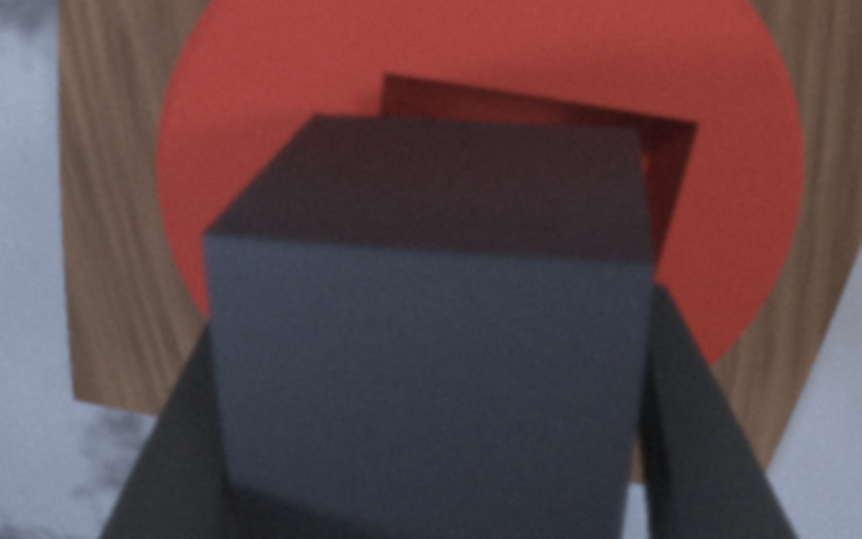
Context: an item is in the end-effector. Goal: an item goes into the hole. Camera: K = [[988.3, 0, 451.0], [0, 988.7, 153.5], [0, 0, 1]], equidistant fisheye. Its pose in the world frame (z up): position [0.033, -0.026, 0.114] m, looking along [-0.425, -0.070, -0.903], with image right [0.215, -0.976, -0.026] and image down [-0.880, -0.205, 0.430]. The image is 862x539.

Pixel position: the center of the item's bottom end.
[470, 268]

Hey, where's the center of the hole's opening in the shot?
[515, 236]

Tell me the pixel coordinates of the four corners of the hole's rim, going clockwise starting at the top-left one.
[383, 71], [699, 122], [625, 373], [349, 336]

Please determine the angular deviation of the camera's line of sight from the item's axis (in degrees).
26.3°

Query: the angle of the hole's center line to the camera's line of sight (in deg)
30.3°

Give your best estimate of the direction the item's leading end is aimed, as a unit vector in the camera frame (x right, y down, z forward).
[0.14, -0.32, 0.94]

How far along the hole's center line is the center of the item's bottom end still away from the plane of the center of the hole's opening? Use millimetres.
10.2 mm

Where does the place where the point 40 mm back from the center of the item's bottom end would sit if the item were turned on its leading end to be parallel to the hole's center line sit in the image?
[466, 469]

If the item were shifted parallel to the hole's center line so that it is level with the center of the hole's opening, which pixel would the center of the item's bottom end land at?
[471, 232]

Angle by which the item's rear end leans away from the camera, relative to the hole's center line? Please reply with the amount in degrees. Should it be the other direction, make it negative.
-6.9

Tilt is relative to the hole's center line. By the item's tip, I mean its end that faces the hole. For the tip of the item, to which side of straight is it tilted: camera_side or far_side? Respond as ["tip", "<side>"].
["tip", "far_side"]

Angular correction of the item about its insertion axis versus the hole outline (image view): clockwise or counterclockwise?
clockwise

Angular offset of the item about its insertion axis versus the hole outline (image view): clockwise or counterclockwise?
counterclockwise

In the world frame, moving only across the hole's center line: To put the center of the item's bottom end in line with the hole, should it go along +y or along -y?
-y

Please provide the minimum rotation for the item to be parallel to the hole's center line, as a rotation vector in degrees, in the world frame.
[8, -5, 0]

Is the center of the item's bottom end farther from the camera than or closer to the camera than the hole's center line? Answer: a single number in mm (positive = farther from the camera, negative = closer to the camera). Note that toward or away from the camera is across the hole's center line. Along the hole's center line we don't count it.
-0.9

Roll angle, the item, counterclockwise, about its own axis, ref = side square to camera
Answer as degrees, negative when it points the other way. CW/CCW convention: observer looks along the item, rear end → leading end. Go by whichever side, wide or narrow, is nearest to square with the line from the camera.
13.4

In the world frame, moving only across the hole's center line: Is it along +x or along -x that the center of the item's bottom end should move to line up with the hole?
+x

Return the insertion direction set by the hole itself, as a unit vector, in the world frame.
[0.00, 0.00, -1.00]
